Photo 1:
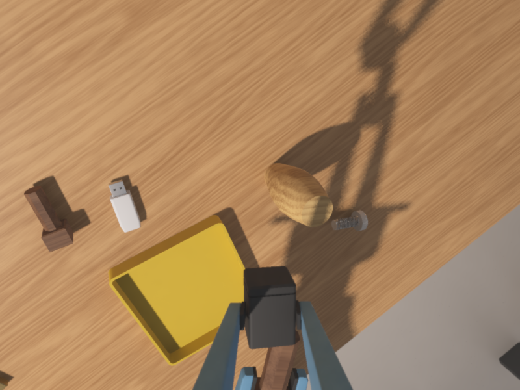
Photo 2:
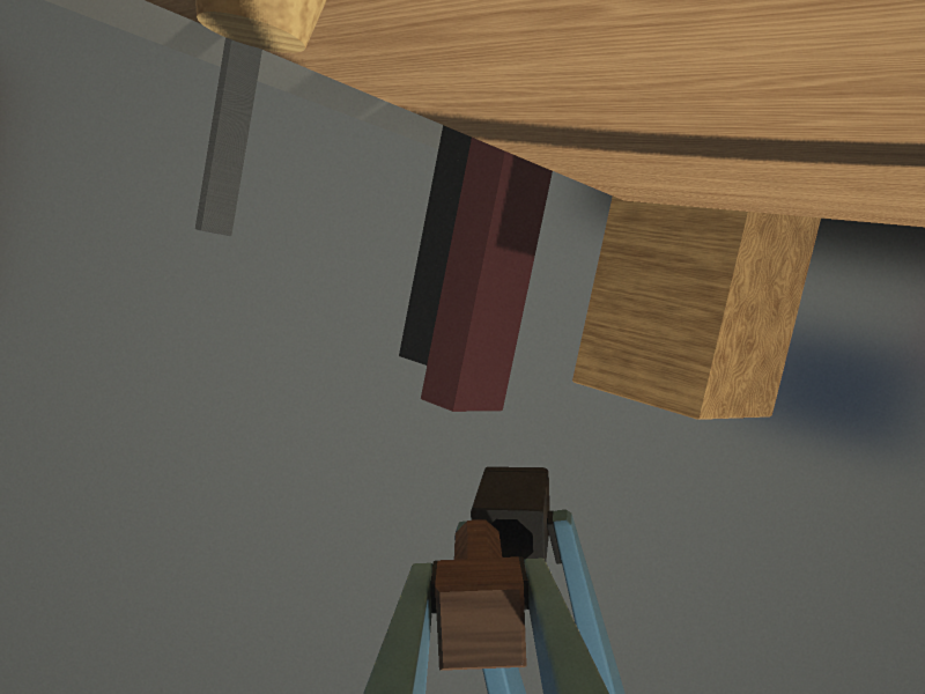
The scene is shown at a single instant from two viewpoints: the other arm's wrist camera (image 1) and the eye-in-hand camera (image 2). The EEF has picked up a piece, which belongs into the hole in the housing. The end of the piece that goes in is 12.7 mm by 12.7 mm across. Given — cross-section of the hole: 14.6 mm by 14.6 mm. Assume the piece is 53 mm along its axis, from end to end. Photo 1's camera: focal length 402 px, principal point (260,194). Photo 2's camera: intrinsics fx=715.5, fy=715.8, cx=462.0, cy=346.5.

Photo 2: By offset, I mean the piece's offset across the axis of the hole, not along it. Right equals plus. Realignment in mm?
9 mm

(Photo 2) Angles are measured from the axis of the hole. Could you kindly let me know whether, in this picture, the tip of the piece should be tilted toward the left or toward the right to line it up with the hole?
The tip should be tilted toward the right.

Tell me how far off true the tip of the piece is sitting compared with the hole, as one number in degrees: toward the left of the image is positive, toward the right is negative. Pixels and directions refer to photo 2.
7.0°

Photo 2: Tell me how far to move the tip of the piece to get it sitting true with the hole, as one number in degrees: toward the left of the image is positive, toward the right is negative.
-7.0°

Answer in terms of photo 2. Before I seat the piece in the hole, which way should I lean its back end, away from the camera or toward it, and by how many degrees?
Away from the camera, by 11.7 degrees.
